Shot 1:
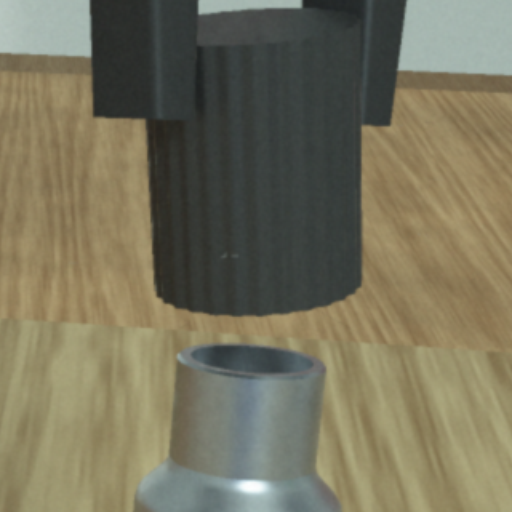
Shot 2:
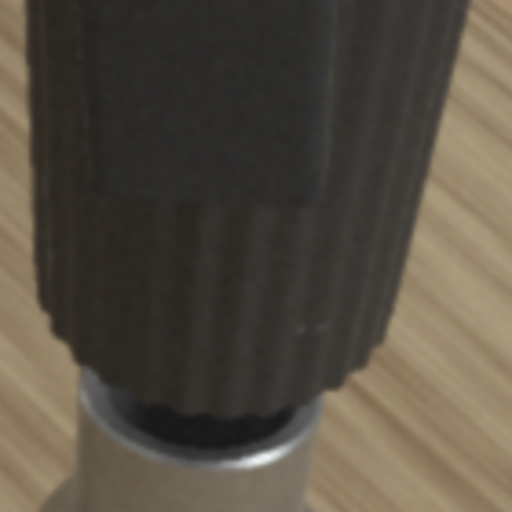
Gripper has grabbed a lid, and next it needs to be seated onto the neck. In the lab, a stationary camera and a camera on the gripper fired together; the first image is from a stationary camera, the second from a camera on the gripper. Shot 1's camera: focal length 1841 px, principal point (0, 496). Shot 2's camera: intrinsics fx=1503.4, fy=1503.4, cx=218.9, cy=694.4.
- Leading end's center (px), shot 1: (257, 284)
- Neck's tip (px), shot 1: (251, 359)
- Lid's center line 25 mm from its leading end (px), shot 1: (250, 58)
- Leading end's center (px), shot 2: (216, 279)
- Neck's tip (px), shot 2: (201, 381)
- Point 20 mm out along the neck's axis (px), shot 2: (233, 107)
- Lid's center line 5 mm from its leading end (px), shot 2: (222, 218)
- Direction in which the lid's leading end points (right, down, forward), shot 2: [-0.08, 0.50, 0.86]
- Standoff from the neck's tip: 8.6 mm
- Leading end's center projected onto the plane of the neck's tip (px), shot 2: (203, 386)
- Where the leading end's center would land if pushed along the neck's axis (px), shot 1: (250, 359)
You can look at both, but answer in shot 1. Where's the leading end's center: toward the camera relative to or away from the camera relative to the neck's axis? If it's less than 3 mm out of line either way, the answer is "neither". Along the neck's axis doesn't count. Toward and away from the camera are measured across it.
neither
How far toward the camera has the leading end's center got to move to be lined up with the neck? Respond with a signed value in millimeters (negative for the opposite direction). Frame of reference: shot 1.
-0.4
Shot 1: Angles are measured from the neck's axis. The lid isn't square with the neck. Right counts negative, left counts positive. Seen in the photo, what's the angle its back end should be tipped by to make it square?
-7°
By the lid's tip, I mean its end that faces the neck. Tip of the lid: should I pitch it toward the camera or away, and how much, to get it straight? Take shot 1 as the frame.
Toward, 7°
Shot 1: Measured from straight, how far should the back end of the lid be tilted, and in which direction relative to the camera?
7°, away from the camera
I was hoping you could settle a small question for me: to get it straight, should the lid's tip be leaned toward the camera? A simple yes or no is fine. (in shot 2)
Yes
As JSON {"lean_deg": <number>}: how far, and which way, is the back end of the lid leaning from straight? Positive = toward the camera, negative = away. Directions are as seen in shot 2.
{"lean_deg": 10}
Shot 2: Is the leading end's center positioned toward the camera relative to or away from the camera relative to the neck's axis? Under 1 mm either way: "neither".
neither
